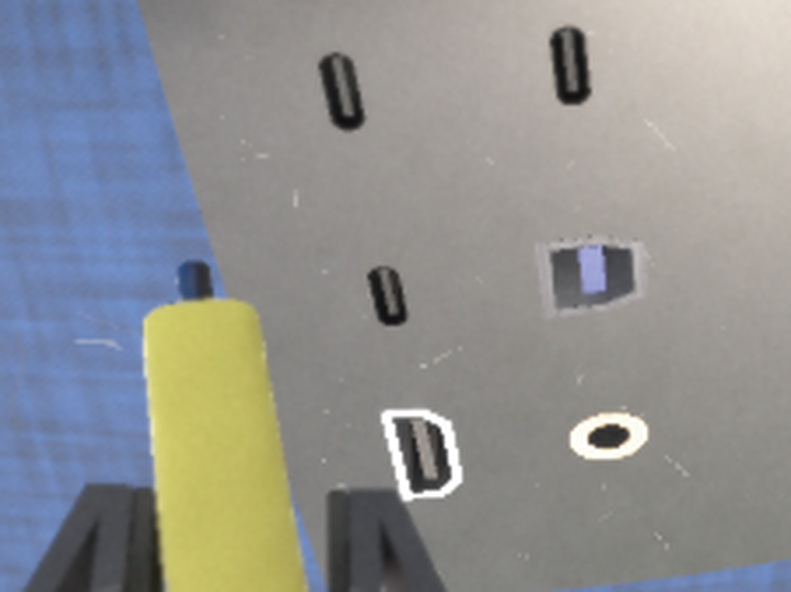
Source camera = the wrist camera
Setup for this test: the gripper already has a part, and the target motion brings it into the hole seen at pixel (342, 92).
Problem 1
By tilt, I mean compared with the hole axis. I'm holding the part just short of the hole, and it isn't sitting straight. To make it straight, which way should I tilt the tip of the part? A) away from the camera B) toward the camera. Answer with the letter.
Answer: B
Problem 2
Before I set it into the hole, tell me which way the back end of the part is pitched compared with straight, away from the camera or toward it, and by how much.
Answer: Toward the camera by 3°
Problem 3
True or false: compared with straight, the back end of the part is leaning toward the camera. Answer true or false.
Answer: true
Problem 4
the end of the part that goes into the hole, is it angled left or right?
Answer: left
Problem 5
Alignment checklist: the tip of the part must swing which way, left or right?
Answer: right
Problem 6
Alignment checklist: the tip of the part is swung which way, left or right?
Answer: left
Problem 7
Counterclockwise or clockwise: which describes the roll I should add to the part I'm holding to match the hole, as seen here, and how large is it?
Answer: Counterclockwise, 10°.
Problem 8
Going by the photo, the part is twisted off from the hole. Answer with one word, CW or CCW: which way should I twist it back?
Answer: CCW
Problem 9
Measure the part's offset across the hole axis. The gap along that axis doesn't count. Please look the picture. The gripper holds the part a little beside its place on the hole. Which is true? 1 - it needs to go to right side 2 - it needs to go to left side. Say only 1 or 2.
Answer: 1
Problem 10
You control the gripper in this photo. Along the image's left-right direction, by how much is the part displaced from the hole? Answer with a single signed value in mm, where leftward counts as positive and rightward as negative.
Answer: +9.4 mm
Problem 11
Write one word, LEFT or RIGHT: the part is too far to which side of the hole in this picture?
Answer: LEFT
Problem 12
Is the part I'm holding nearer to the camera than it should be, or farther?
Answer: It's farther than it should be.
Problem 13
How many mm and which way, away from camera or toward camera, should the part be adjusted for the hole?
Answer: 4.5 mm toward the camera.
